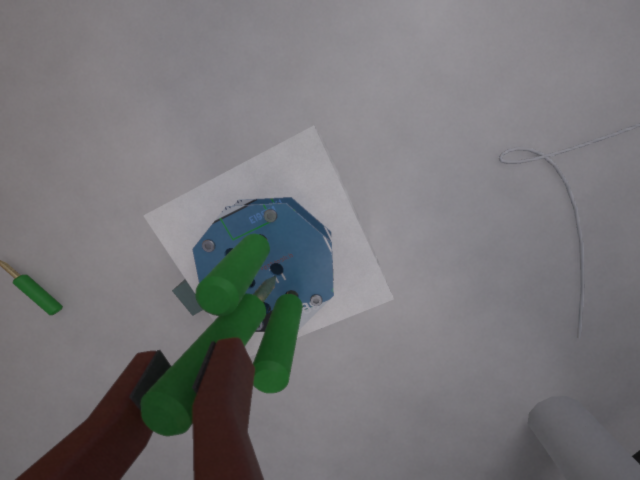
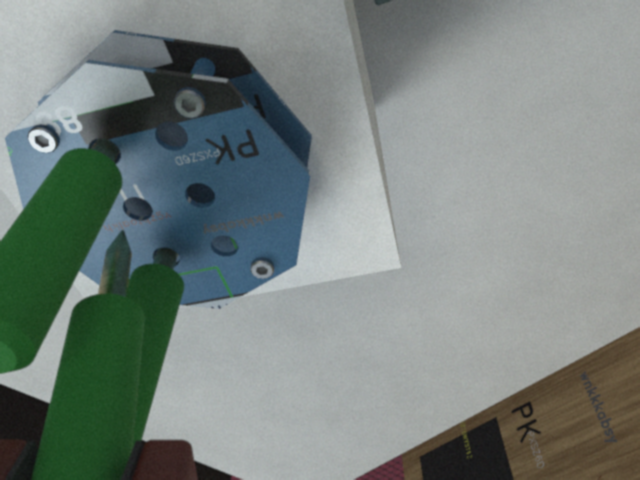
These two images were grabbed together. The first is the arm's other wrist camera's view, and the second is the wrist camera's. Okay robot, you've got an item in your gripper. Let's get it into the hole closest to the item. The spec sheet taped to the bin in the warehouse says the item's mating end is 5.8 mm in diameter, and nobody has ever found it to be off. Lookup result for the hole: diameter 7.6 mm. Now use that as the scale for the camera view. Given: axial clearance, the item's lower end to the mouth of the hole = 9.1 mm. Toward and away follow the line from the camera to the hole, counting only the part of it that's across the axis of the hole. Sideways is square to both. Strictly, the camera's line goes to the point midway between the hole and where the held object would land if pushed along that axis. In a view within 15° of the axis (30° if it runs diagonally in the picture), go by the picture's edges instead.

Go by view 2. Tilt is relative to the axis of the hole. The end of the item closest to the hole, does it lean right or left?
It leans left.
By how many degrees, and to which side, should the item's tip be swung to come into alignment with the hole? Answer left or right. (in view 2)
9 degrees, right
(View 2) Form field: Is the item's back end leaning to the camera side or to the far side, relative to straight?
The back end leans 6° to the camera side.
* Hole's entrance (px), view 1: (276, 269)
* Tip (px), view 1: (275, 276)
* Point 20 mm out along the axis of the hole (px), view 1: (268, 286)
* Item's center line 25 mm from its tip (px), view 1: (254, 303)
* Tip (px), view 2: (122, 231)
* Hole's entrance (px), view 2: (137, 209)
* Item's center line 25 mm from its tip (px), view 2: (110, 303)
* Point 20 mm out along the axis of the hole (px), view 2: (114, 260)
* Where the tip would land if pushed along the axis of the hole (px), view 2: (132, 209)
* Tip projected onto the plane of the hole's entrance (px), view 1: (278, 269)
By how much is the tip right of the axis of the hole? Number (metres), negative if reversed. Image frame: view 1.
0.0010
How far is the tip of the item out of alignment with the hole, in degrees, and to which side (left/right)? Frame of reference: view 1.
8 degrees, right
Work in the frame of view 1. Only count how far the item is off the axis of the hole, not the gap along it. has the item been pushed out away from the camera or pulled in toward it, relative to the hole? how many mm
pulled in toward the camera, 0.8 mm
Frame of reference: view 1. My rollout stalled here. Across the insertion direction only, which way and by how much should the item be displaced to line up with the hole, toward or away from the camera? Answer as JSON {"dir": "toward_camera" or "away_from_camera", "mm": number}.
{"dir": "away_from_camera", "mm": 0.8}
